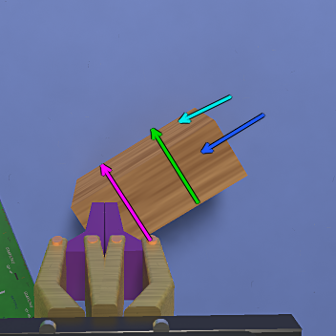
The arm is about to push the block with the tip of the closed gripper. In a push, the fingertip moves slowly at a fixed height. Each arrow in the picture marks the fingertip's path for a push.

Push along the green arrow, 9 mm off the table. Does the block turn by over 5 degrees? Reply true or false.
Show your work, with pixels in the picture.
The push goes from [197, 202] to [152, 130].
In the picture, it goes mostly up.
The center of mass is at [153, 177]. Projected to the push's height, it's at [150, 169].
The push's line passes right of the center of mass.
Pushing up, right of the center of mass, turns it counterclockwise.
Answer: true
